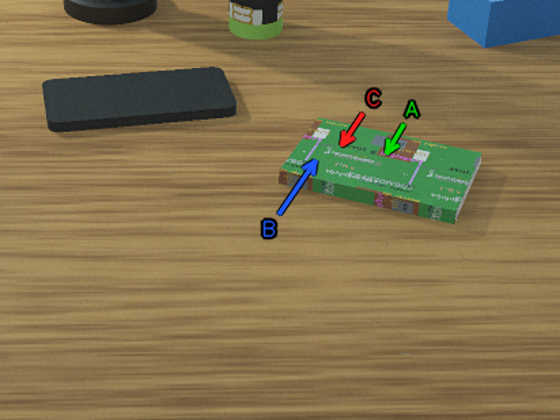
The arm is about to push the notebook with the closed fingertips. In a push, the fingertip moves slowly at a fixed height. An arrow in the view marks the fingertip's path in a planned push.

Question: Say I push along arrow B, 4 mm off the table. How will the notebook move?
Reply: It slides, and turns clockwise by about 25° (seen from above).
